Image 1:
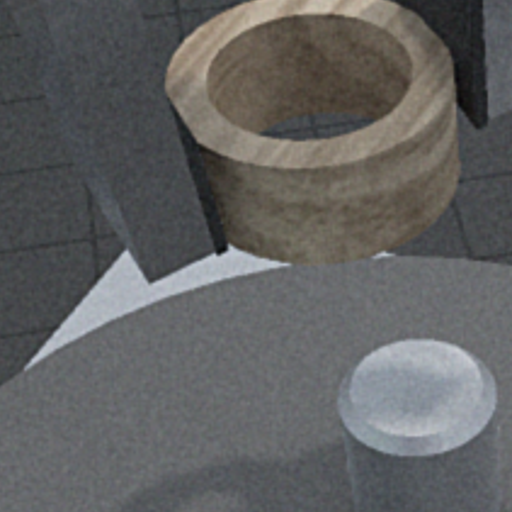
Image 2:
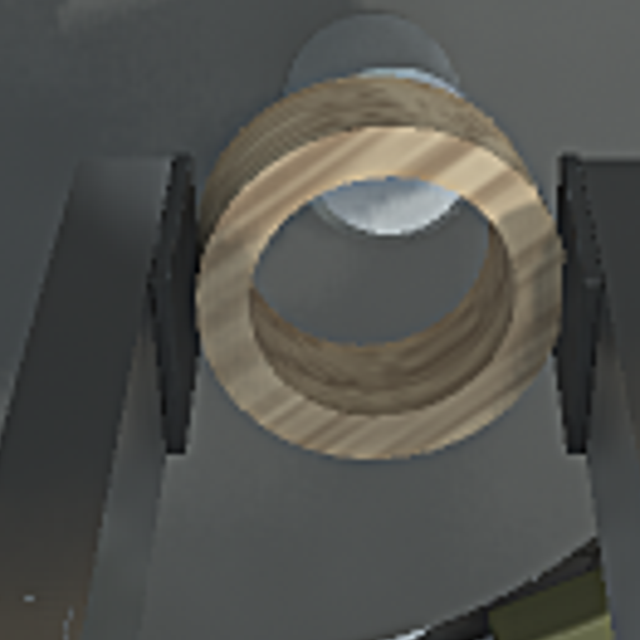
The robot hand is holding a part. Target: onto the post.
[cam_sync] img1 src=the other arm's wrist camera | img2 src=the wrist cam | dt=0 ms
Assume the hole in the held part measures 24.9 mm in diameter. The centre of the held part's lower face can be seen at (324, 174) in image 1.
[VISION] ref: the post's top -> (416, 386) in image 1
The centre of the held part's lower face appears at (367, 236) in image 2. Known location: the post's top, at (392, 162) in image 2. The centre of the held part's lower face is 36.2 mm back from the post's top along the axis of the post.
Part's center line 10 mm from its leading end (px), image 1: (314, 107)
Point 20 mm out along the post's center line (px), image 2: (413, 228)
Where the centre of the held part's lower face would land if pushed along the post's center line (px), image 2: (337, 114)
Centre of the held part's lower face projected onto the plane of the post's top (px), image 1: (354, 376)
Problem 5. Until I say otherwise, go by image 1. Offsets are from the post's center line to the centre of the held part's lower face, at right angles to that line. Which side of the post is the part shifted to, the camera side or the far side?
The far side, 3.4 mm.
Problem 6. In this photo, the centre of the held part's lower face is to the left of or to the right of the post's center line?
Left
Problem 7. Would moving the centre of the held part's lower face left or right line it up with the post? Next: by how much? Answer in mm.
8.7 mm right
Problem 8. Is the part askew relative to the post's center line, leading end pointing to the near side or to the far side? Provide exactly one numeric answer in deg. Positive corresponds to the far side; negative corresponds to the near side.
0
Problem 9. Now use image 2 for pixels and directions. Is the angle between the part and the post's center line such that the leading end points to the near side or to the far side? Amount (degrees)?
0°
